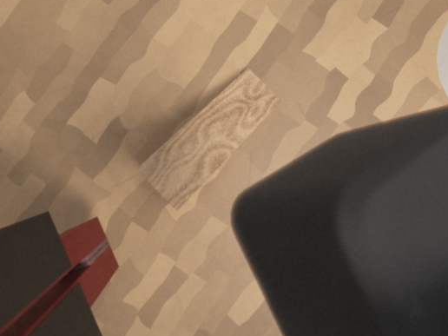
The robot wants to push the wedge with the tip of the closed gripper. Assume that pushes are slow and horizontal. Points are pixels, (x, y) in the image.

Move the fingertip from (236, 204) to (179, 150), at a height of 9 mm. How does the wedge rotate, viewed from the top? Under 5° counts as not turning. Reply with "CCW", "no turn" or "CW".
CW
